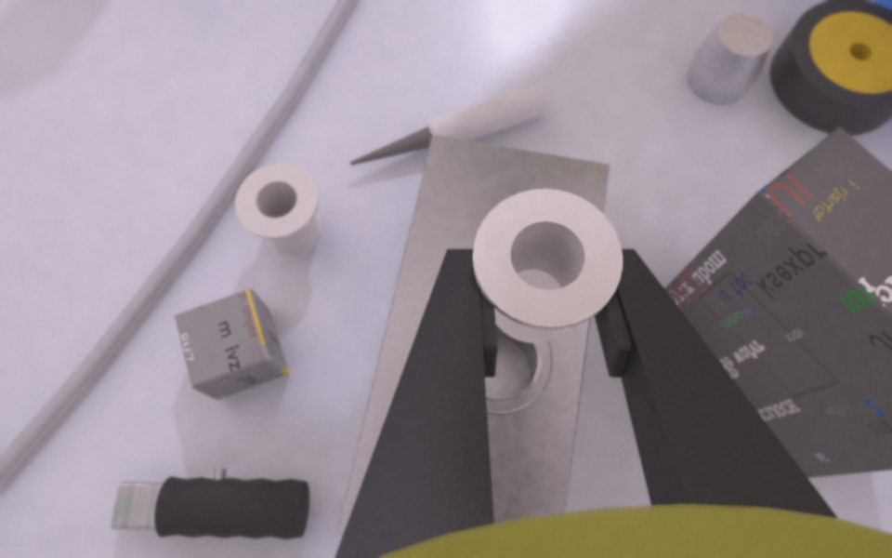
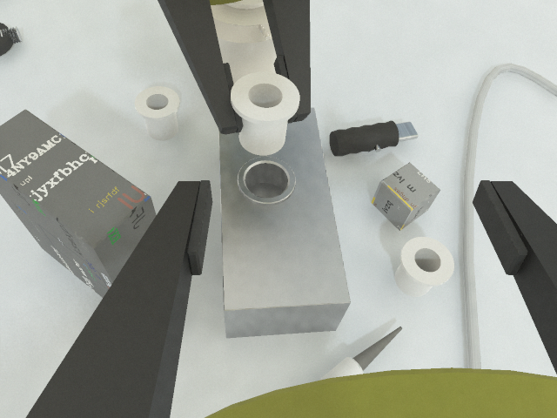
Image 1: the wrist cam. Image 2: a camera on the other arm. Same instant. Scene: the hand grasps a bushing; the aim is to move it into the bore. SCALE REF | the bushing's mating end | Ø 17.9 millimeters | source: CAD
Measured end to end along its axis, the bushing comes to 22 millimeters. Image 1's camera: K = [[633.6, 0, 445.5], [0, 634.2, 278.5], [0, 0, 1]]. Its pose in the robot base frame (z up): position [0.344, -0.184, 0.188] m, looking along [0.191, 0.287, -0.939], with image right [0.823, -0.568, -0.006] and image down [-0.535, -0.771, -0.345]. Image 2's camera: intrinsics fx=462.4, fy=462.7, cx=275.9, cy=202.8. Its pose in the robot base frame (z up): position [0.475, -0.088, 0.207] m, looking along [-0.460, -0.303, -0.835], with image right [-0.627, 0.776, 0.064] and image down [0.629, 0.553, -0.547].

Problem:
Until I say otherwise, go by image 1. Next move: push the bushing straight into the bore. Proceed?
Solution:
No. Move the bushing 5 mm left and 4 mm down in the image. Then guide it straight in.
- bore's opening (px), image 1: [497, 357]
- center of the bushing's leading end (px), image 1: [532, 298]
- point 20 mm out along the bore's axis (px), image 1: [504, 336]
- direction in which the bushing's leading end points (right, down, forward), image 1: [0.02, 0.35, 0.94]
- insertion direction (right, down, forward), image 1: [0.01, 0.35, 0.94]
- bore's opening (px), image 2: [266, 178]
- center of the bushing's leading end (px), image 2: [262, 137]
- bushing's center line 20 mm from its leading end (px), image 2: [265, 99]
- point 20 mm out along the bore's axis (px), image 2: [268, 150]
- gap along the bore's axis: 34 mm
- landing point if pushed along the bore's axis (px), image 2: [259, 187]
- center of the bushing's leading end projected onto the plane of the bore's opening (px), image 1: [516, 342]
